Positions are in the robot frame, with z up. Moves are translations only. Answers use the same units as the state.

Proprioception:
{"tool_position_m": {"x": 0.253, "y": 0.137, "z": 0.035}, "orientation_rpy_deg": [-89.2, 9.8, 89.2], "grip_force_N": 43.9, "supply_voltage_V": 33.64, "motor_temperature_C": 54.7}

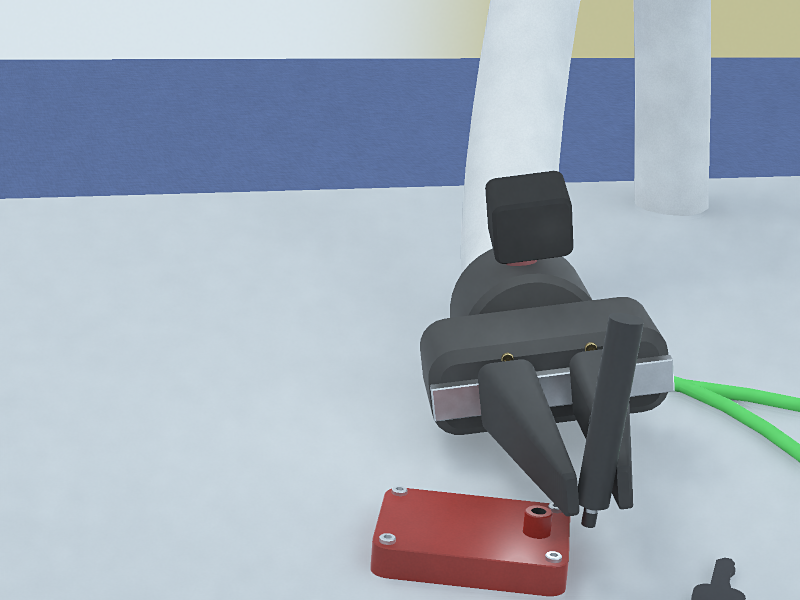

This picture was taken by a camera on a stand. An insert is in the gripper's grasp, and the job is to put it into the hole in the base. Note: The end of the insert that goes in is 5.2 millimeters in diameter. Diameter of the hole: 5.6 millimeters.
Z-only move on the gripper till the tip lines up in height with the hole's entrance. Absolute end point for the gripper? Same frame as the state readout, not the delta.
{"x": 0.253, "y": 0.137, "z": 0.034}
